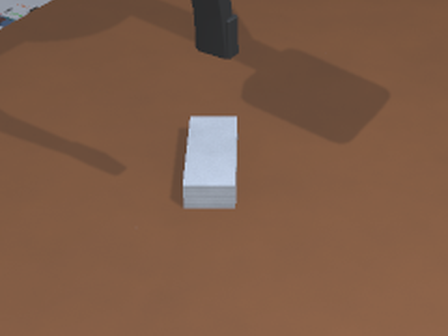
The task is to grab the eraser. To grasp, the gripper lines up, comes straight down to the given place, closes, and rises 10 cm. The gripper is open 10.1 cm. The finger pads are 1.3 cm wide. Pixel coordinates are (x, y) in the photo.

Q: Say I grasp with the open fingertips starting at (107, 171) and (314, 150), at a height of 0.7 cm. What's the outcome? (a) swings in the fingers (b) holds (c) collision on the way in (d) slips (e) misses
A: b
